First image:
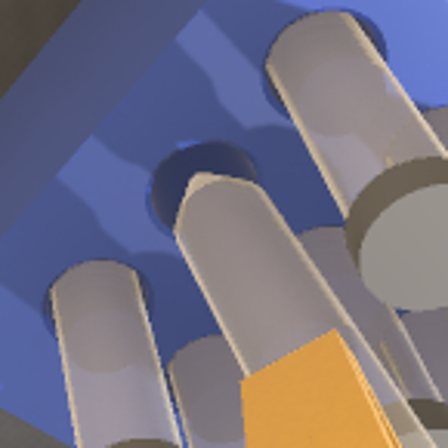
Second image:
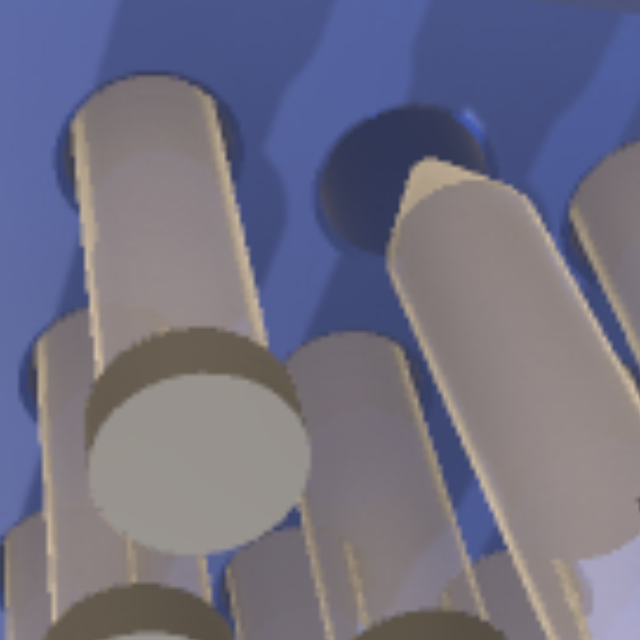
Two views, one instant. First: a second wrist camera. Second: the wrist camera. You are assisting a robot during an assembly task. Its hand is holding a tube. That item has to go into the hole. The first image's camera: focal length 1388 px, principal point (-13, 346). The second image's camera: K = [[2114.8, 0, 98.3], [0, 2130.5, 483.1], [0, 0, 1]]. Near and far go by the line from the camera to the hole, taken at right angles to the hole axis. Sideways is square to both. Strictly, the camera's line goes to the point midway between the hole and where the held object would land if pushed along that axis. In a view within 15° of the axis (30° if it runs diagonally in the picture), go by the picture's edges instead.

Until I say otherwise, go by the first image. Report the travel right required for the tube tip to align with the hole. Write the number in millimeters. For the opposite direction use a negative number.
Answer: 0.1
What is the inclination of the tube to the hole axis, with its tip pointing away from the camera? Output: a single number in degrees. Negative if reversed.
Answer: 1
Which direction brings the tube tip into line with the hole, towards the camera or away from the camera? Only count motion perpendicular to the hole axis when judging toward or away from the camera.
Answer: away
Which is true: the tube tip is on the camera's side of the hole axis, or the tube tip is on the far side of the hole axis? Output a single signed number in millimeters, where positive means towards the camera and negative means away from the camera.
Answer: 2.5
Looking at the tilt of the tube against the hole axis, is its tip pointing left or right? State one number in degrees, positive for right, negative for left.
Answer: -5
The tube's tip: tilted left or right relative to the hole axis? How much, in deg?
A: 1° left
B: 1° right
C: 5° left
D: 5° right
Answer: C
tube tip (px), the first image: (200, 183)
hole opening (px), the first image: (205, 193)
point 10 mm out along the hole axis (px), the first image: (219, 231)
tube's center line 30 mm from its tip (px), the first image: (268, 298)
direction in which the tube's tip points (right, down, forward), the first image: [-0.13, -0.54, 0.83]
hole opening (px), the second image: (405, 188)
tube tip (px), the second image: (427, 174)
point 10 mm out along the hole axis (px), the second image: (426, 247)
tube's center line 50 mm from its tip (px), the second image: (617, 558)
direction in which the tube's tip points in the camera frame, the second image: [-0.14, -0.63, 0.77]
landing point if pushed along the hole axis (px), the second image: (425, 167)
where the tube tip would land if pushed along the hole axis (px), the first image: (198, 178)
